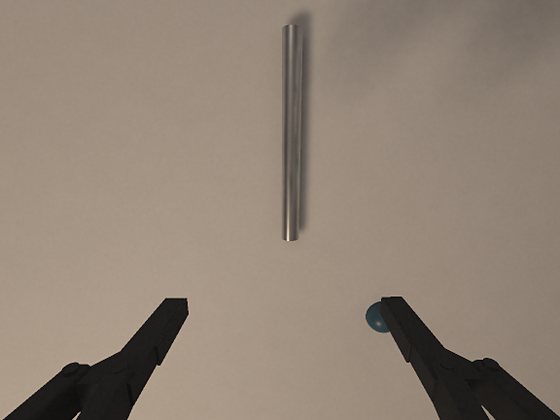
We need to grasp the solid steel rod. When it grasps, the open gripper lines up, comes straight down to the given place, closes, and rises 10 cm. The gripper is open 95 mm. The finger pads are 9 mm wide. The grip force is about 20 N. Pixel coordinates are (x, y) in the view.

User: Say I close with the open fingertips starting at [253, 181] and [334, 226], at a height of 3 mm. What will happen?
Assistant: It swings in the fingers, since they grip too far from its center of mass.
